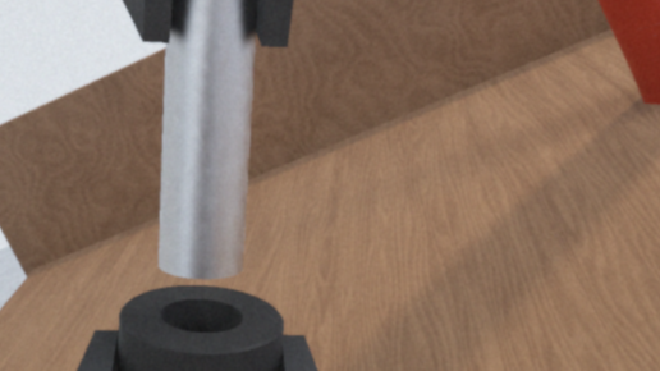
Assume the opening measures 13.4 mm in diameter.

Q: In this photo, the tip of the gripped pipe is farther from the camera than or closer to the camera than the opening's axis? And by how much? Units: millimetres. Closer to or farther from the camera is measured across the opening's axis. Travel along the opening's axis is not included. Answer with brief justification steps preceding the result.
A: Leading end at (200, 266), opening at (201, 315)
Gap along the axis ≈ 9.7 mm
Pushed straight in, it lands at (197, 323)
Its miss has a component of 8.7 px closer to the camera
Scale that way ≈ 2.57 px/mm
Offset = 8.7 / 2.57 = 3.4 mm
Answer: closer, 3.4 mm
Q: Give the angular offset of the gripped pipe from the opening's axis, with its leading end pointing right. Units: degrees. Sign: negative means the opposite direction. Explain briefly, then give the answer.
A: Leading end at (200, 266)
30 mm back along its center line: (209, 71)
If it were straight, that would be at (211, 73)
The difference has a component of 2.2 px left
At about 6.83 px/mm, that's 2.2 / 6.83 = 0.3 mm
Its tail end leans asin(0.3 / 30) = 1° that way, so its leading end points right
Answer: 1
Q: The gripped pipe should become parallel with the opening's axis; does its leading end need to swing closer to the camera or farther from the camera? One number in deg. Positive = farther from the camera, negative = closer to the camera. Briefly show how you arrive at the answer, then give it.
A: If it were straight, the gripped pipe would be seen about 69° from end-on
It's seen about 73° from end-on
Its tail end leans 73 - 69 = 4° farther from the camera, so its leading end points closer to the camera
Answer: 4
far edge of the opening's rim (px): (202, 299)
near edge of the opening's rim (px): (201, 332)
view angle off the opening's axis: 66°
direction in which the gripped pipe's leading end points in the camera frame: [-0.05, 0.97, 0.24]
